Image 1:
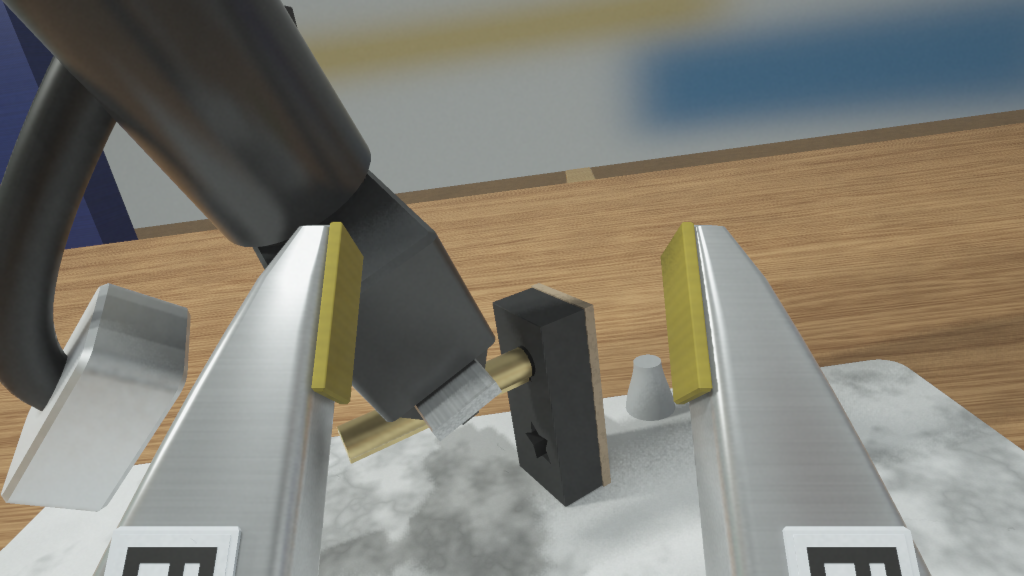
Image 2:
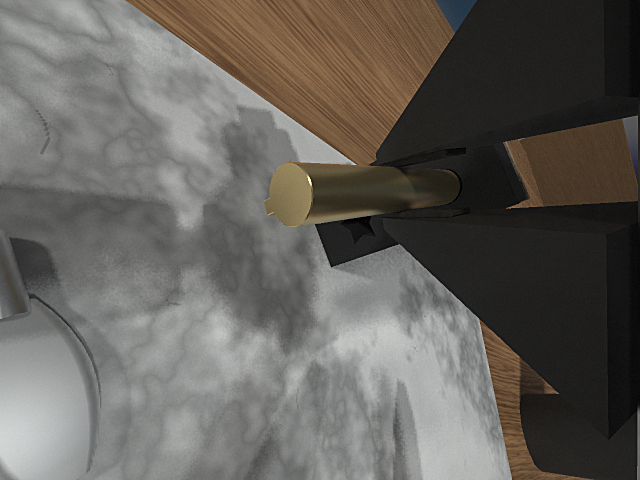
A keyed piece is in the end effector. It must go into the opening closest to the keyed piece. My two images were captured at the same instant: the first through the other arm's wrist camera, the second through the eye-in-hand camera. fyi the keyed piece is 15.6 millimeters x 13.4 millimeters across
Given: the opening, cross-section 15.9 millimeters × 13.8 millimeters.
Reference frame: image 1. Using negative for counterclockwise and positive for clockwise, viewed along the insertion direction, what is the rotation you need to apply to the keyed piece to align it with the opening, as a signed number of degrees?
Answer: -2.8°

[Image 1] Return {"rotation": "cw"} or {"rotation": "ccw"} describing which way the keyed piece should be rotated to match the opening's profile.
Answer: {"rotation": "ccw"}

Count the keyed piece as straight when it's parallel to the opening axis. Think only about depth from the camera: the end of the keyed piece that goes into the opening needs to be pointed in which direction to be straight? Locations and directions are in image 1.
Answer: Away from the camera

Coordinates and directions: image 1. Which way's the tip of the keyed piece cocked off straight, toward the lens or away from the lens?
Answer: Toward

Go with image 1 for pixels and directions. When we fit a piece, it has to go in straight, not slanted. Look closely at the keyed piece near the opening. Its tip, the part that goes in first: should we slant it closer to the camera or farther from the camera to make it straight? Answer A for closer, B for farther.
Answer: B
